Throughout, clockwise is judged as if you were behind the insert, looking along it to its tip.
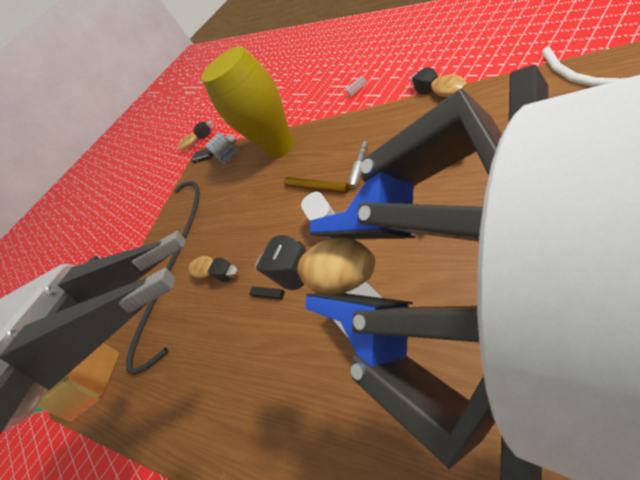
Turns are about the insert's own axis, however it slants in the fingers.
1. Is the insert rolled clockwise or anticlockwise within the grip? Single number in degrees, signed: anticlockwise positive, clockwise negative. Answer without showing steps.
-27

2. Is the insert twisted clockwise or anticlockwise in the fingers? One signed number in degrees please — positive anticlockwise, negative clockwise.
-27

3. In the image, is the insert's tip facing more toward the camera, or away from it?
Away
